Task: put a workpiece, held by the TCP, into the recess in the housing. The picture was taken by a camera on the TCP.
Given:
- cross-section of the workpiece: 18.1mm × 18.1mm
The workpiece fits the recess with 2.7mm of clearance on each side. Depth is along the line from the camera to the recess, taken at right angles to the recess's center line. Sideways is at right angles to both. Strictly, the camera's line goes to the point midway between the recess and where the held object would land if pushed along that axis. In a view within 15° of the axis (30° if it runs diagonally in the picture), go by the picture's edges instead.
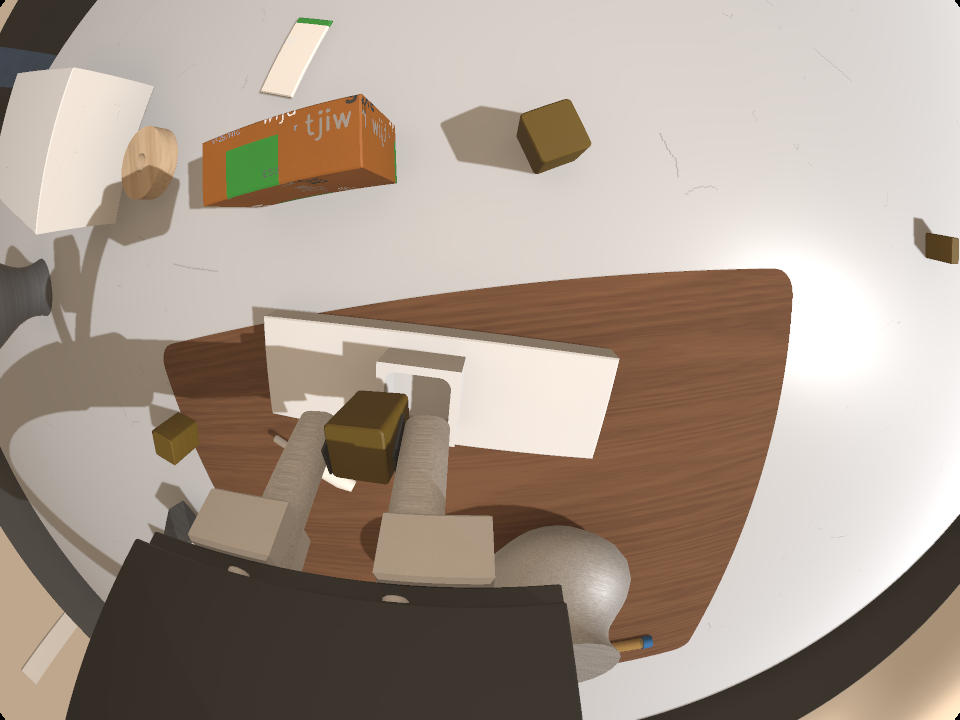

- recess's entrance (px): (416, 406)
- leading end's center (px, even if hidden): (384, 416)
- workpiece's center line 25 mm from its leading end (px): (355, 455)
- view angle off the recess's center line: 29 deg
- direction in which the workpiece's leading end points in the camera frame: [0.09, -0.31, 0.95]
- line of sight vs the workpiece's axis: 33 deg
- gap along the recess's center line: 8.6 mm
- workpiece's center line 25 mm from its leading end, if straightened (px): (359, 457)
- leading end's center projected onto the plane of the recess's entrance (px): (390, 404)

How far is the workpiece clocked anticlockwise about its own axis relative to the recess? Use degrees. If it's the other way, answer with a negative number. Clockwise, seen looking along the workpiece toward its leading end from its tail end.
+6

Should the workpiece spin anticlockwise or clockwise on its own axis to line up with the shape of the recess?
clockwise

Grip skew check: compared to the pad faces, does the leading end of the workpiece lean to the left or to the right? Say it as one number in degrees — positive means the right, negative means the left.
+7
